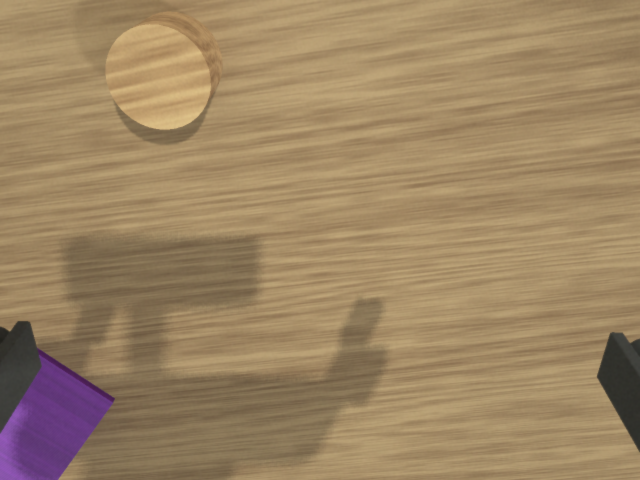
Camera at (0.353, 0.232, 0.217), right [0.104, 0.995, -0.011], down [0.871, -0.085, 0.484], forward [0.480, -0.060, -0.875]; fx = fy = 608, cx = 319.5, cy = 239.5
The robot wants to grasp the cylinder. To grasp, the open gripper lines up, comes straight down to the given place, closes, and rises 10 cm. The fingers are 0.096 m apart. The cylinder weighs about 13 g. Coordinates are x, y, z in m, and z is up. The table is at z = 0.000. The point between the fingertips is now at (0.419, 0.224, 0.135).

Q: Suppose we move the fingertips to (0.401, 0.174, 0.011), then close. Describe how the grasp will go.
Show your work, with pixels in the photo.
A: Open fingertips: (29, 80) and (312, 85)
Their height above the table: 0.011 m
Way in: clear.
The fingers overlap it by 0.014 m from their tips.
Width at the pads: 0.032 m
Once gripped, the pads press on it head-on.
Weight: about 13 g
Center of mass: (167, 69), 0.005 m horizontally from the middle of where it's gripped
The pads can hold that.
Answer: It's held firmly, and lifts cleanly.

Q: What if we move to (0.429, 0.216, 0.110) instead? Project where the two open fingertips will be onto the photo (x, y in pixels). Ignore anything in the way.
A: (65, 307) and (510, 316)

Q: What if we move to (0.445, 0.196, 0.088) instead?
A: (39, 313) and (407, 320)
